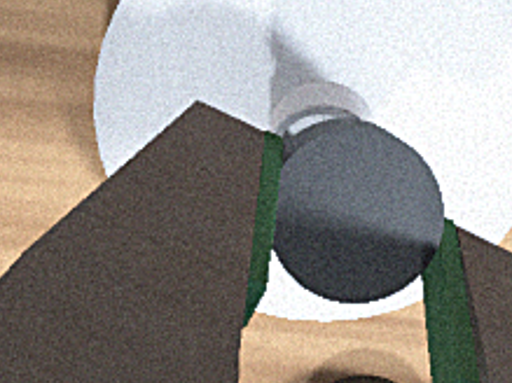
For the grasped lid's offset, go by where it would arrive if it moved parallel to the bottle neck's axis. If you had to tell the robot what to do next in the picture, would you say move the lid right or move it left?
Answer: I'd say move it left.
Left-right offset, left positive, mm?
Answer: -3 mm
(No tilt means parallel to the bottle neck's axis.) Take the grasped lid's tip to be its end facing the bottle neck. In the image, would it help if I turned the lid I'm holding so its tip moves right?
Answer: Yes
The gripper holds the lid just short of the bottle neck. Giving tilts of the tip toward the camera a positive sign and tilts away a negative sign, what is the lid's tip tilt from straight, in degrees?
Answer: -14°
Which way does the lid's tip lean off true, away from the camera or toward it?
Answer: Away
